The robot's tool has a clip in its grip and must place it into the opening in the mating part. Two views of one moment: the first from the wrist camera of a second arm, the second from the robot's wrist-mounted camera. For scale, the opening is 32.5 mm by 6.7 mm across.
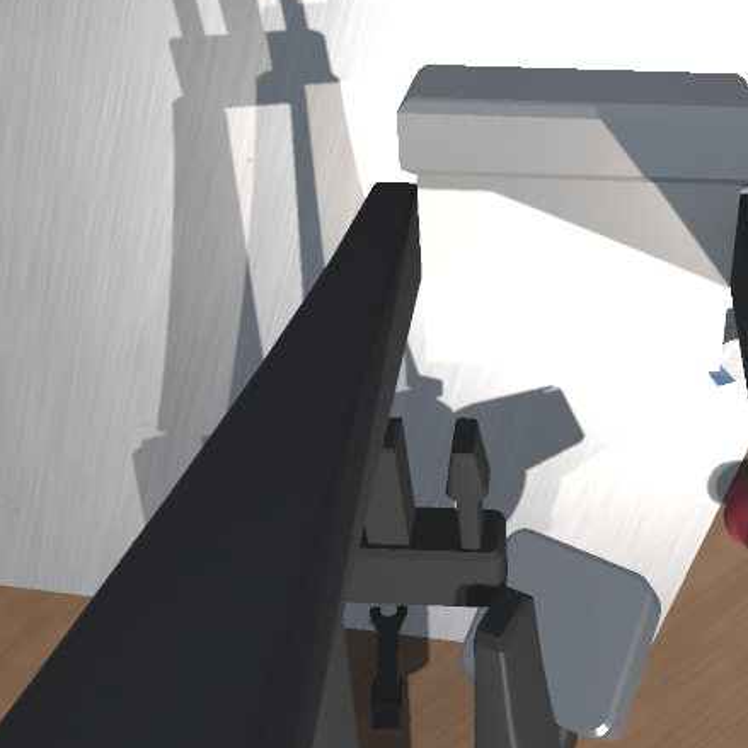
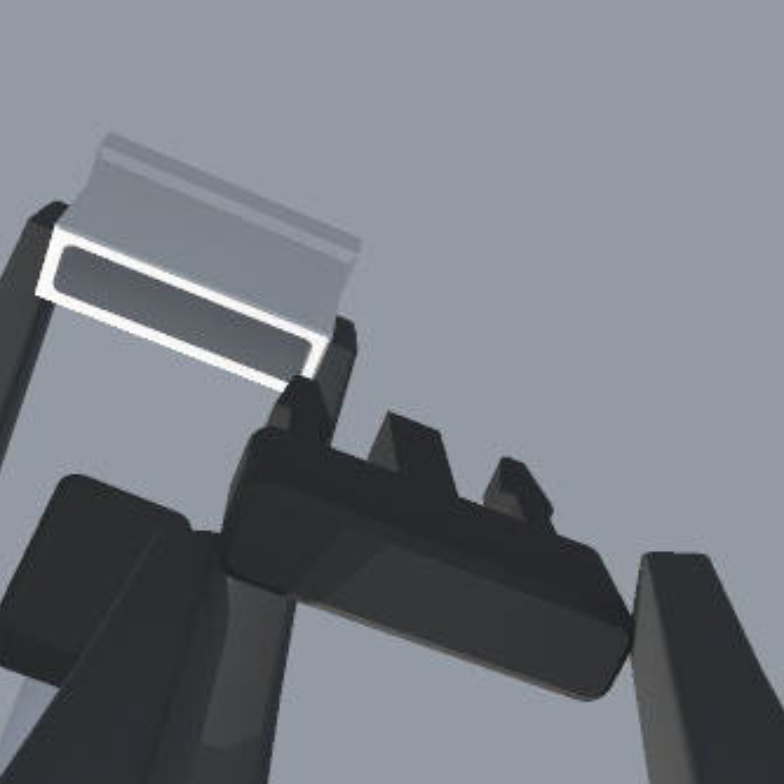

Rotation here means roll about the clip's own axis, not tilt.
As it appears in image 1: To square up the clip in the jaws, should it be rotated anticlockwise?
No
